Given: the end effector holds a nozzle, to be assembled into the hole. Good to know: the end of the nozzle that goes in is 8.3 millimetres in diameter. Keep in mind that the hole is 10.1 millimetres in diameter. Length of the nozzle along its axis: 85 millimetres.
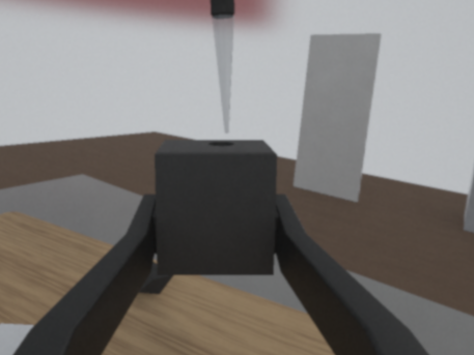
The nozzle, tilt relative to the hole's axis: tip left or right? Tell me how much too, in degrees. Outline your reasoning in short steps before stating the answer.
Tip at (226, 132)
30 mm back along its center line: (224, 53)
If it were straight, that would be at (227, 53)
The difference has a component of 3.3 px left
At about 2.68 px/mm, that's 3.3 / 2.68 = 1.2 mm
Its rear end leans asin(1.2 / 30) = 2° that way, so its tip points right
=> right, 2°

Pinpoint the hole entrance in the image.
(221, 143)

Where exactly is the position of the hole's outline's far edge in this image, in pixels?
(221, 141)

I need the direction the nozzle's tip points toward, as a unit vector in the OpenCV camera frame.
[0.04, 0.99, 0.14]

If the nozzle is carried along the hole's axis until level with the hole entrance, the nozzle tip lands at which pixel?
(226, 144)

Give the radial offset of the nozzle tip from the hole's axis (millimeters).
2.2 mm
